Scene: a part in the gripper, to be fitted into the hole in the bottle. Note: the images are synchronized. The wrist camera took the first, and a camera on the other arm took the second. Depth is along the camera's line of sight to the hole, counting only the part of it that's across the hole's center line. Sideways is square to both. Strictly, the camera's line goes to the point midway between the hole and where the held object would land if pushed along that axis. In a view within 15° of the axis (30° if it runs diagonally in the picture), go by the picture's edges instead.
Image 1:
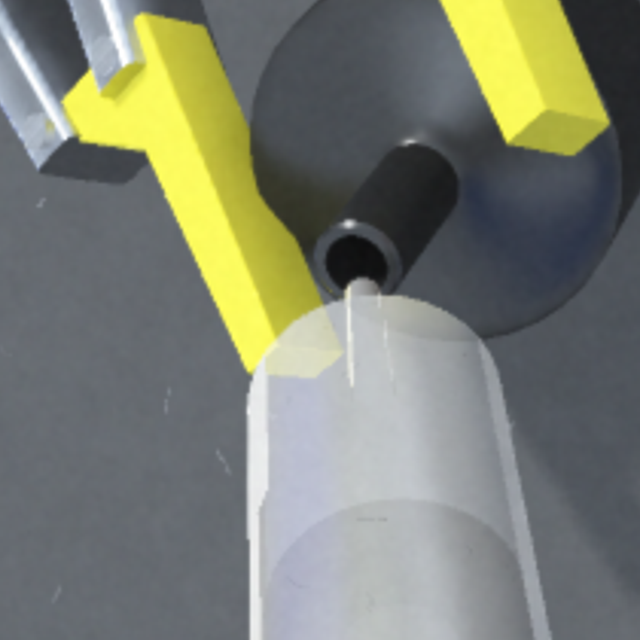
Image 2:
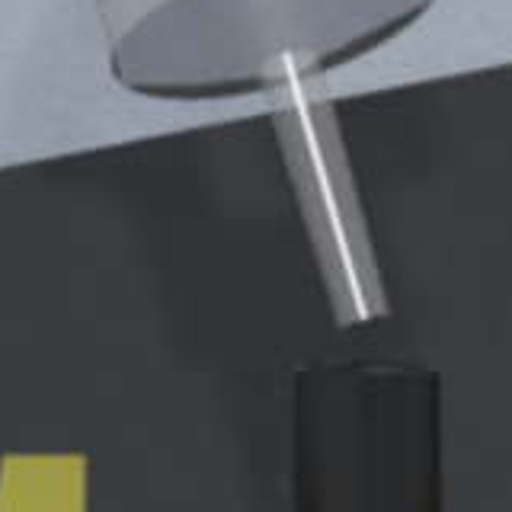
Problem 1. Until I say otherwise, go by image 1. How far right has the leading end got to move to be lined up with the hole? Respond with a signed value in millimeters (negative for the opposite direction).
-2.2

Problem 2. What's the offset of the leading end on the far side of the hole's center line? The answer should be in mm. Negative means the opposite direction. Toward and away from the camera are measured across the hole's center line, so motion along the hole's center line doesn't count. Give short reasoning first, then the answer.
Image 1: leading end at (362, 293), hole at (356, 265)
Image 2: leading end at (365, 324), hole at (367, 364)
Let g be the gap along the axis, d the offset away from image 1's camera, and s the offset to the right in image 1
s ≈ 2.2 mm
In image 1 it looks 1.8 mm out along the axis: 0.54 g + 0.84 d - 0.01 s = 1.8
In image 2 it looks 2.7 mm out along the axis: 1.0 g + 0.01 d + 0.03 s = 2.7
Solving: g = 2.6 mm, d = 0.5 mm
=> 0.5

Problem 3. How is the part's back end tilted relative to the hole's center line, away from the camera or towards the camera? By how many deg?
towards, 12 deg

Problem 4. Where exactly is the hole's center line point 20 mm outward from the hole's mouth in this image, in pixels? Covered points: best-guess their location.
(287, 356)

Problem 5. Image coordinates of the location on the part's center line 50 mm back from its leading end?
(392, 579)

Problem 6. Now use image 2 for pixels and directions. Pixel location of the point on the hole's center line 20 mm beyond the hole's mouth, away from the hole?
(367, 62)

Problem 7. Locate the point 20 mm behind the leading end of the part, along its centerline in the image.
(286, 57)

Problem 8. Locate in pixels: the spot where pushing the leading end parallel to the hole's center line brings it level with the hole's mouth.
(365, 362)

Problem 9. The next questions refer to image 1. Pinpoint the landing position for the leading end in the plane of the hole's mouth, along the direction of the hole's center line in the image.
(371, 282)
